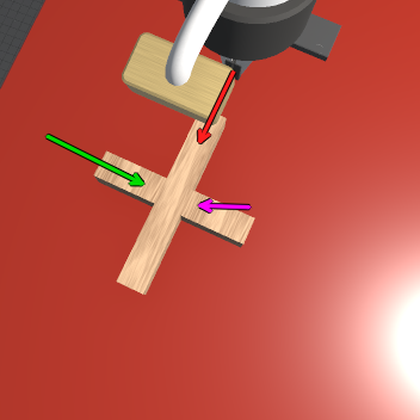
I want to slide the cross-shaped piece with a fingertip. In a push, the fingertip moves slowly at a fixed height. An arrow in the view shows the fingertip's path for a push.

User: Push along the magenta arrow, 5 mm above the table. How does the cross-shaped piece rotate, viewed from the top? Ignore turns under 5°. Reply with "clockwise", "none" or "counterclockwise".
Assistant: clockwise
